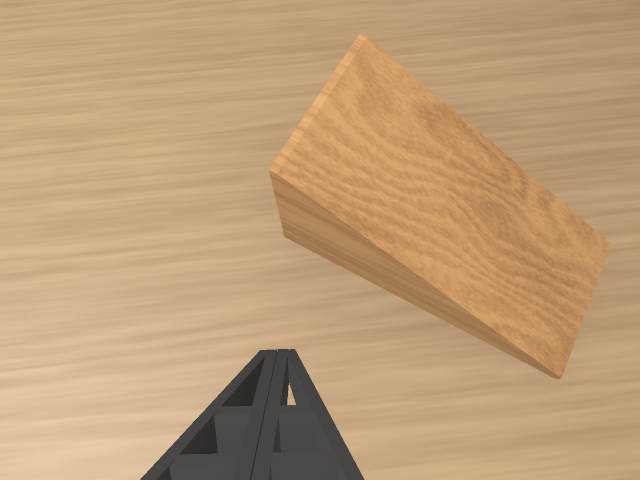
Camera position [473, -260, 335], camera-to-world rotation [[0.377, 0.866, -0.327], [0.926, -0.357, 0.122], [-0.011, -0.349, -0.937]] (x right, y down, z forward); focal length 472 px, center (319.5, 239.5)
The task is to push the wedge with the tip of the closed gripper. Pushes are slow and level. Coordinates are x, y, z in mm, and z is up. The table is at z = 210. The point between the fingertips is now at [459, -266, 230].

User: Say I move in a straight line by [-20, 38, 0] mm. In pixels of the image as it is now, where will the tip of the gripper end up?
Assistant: [396, 219]

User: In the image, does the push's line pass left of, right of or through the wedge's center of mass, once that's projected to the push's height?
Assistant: Through it

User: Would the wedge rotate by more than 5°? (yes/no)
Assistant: no
